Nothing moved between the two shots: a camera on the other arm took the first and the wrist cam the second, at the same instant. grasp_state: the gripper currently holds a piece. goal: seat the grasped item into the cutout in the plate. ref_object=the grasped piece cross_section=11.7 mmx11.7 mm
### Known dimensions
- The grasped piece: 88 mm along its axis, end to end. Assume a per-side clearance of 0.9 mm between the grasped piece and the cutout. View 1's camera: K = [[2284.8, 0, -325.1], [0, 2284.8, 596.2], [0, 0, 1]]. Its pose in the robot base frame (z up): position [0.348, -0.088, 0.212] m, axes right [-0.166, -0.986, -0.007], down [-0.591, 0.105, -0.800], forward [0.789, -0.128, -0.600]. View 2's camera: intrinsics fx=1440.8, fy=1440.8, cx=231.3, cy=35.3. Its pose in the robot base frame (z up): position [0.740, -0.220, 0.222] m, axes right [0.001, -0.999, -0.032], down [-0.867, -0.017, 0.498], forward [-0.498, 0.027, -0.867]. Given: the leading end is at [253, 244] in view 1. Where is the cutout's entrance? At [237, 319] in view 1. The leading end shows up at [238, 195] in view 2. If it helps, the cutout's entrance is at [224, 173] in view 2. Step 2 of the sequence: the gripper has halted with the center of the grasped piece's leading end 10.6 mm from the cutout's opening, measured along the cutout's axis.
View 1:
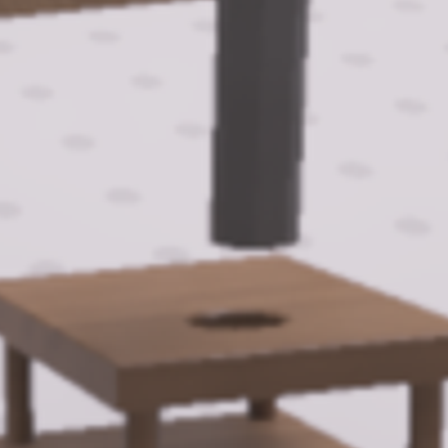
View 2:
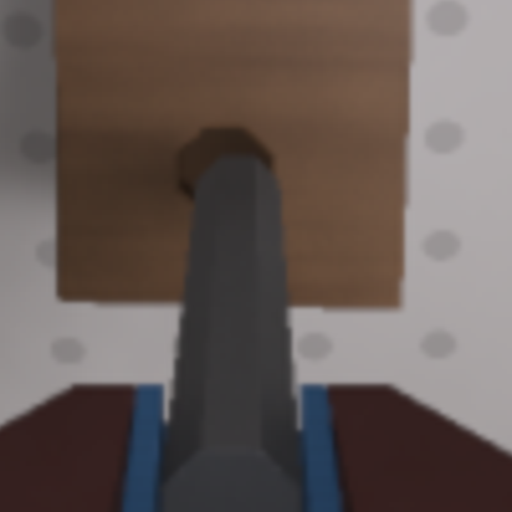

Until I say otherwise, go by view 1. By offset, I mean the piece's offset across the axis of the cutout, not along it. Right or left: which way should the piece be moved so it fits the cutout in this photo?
left
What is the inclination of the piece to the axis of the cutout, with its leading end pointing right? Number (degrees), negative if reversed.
-1
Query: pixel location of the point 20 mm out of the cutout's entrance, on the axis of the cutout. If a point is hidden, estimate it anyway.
[239, 178]
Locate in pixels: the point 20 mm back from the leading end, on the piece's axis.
[259, 100]
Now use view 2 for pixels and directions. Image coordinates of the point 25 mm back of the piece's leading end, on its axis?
[236, 255]
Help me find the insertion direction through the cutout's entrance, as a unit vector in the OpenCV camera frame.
[0.03, -0.18, 0.98]
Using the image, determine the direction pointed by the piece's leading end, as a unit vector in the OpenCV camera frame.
[0.01, -0.19, 0.98]
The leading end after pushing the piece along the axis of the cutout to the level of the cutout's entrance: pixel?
[240, 174]
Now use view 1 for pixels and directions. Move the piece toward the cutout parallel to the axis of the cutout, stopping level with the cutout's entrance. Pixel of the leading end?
[252, 317]
